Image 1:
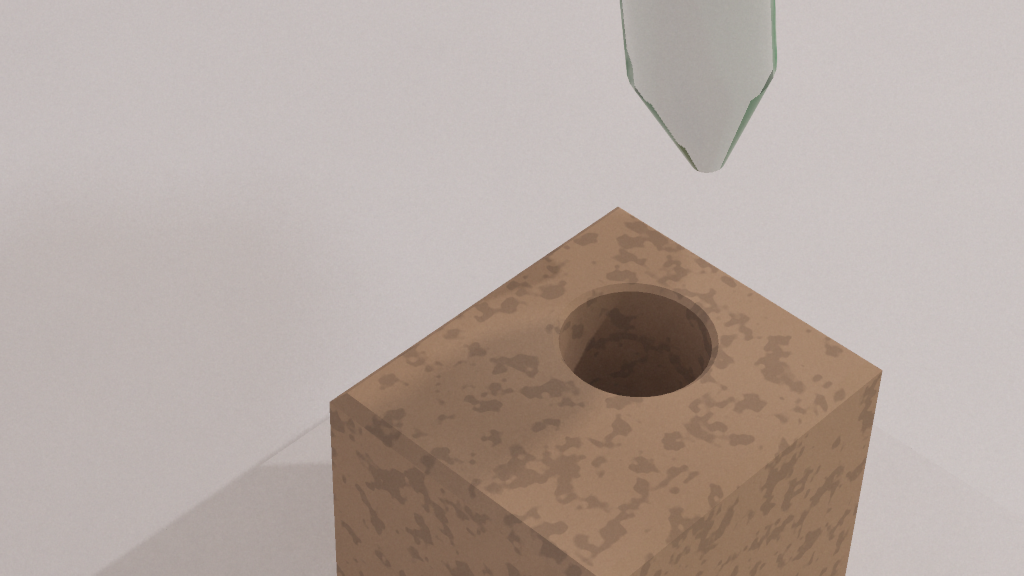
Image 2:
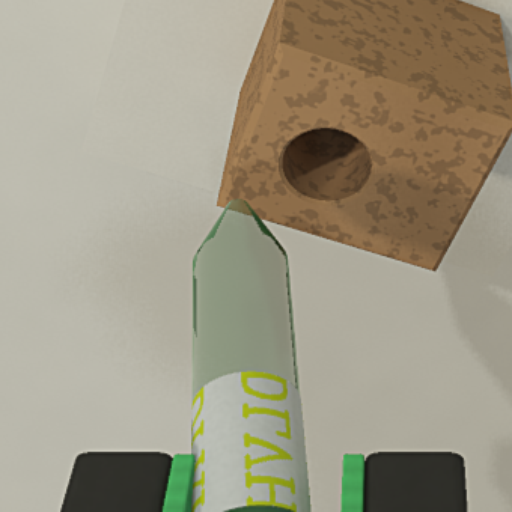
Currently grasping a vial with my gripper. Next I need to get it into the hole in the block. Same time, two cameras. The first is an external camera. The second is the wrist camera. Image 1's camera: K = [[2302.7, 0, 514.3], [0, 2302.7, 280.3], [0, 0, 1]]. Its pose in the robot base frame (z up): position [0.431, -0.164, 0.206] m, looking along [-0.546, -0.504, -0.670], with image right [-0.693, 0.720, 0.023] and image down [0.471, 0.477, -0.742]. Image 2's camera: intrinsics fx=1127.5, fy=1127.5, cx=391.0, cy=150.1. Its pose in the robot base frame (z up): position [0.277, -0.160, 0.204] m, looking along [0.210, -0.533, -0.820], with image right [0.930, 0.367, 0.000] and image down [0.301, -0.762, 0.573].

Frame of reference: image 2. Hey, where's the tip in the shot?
(238, 207)
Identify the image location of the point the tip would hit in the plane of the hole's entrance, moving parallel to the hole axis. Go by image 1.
(697, 261)
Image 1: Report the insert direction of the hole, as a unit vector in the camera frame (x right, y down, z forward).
[-0.02, 0.74, 0.67]
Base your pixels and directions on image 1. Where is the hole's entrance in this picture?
(635, 338)
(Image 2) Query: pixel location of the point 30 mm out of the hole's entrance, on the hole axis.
(316, 291)
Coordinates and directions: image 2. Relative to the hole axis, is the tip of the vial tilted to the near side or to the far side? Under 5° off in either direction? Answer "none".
none
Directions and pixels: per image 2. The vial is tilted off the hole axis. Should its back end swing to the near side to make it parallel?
Yes
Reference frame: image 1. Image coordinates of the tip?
(707, 160)
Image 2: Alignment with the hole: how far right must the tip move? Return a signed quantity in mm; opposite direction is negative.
+13.0
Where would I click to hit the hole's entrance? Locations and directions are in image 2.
(326, 167)
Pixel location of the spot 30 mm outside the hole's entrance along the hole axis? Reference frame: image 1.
(655, 86)
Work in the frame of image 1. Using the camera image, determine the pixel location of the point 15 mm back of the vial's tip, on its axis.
(700, 41)
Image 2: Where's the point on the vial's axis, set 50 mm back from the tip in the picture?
(250, 491)
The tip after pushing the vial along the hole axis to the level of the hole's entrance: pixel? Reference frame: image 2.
(246, 158)
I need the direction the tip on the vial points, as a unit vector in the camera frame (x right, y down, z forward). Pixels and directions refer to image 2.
[-0.13, -0.64, 0.76]
